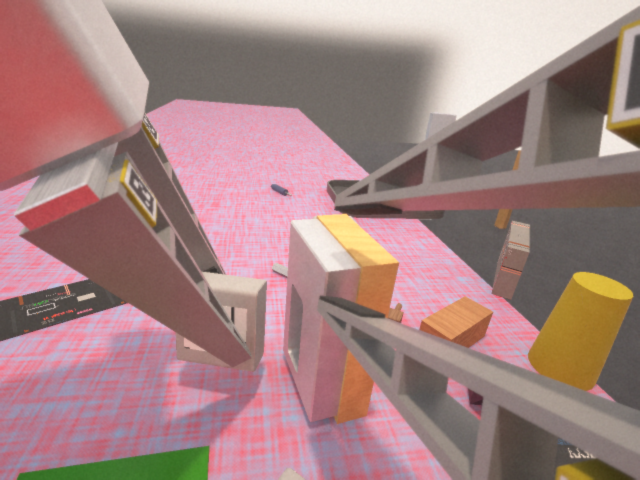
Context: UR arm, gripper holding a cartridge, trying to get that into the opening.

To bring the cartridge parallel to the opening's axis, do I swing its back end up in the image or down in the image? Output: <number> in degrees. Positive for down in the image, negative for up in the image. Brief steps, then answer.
Leading end at (260, 325)
10 mm back along its center line: (243, 323)
If it were straight, that would be at (242, 328)
The difference has a component of 5.4 px up in the image
At about 1.88 px/mm, that's 5.4 / 1.88 = 2.9 mm
Its back end leans asin(2.9 / 10) = 17° that way, so its leading end points down in the image
=> 17
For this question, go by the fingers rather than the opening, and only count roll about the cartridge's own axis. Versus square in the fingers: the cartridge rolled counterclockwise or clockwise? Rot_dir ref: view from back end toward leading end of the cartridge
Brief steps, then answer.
Across its leading end, its midline runs from (259, 362) to (262, 286)
Square in the fingers, that would run from (263, 353) to (258, 293)
So it's rolled about 18° counterclockwise
=> Counterclockwise
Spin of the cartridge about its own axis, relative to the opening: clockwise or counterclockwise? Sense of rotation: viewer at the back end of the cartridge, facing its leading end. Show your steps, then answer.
Across its leading end, its midline runs from (259, 362) to (262, 286)
Matched to the opening, that would run from (261, 358) to (260, 289)
So it's rolled about 9° counterclockwise
=> Counterclockwise
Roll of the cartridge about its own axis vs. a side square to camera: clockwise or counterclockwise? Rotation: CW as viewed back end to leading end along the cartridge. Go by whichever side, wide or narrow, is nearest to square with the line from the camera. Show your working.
Across its leading end, its midline runs from (259, 362) to (262, 286)
Square to the camera, that would run from (252, 370) to (268, 283)
So it's rolled about 31° clockwise
=> Clockwise
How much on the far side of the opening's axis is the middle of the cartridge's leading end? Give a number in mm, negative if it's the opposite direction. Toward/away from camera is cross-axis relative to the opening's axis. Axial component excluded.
0.6
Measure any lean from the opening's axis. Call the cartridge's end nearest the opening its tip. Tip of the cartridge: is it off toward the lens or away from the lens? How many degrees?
Toward the lens, 23°
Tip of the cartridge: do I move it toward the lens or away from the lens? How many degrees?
Away from the lens, 23°
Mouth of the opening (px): (294, 328)
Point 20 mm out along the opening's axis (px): (259, 334)
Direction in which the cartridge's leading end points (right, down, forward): [0.99, 0.11, -0.10]
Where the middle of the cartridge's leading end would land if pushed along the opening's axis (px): (293, 320)
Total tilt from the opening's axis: 28°
